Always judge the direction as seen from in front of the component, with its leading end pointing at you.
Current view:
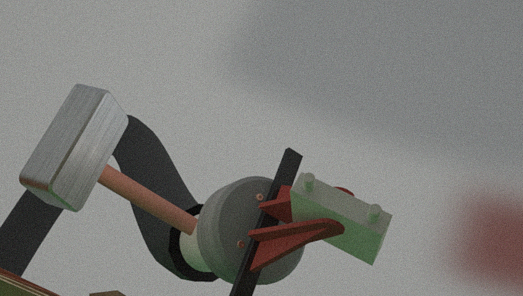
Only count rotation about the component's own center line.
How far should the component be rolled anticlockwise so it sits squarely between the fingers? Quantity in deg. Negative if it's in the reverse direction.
+10.7

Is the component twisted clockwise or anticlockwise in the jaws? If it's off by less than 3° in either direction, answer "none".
clockwise
